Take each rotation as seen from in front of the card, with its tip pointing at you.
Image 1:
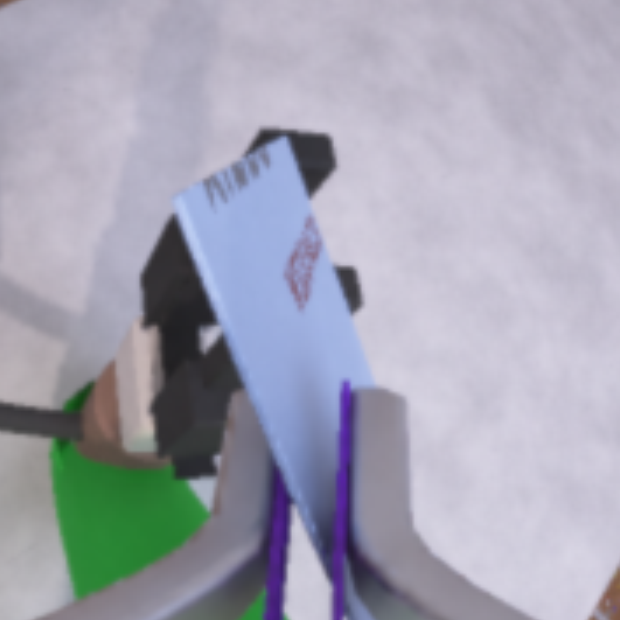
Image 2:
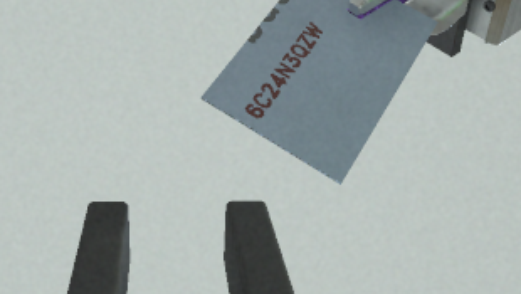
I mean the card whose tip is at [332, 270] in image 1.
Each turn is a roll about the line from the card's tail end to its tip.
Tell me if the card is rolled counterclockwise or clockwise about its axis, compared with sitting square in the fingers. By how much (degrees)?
20° clockwise
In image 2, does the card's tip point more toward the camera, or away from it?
toward
